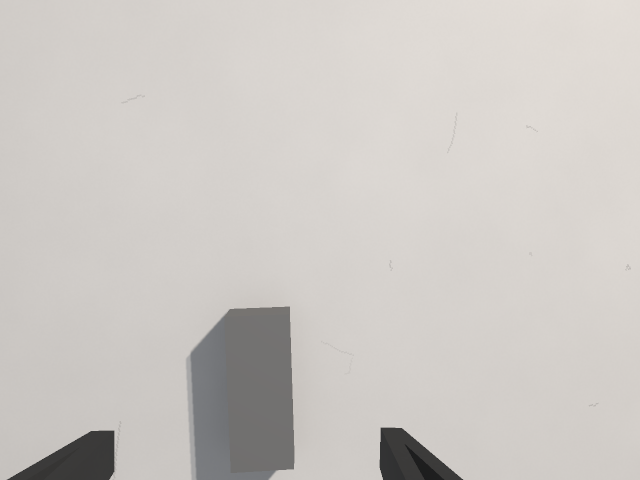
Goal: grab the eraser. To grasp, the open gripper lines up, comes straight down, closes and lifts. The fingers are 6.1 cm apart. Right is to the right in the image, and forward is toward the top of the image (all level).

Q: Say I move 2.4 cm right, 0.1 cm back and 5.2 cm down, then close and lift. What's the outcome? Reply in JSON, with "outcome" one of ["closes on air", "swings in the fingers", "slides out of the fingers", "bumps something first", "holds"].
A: {"outcome": "bumps something first"}
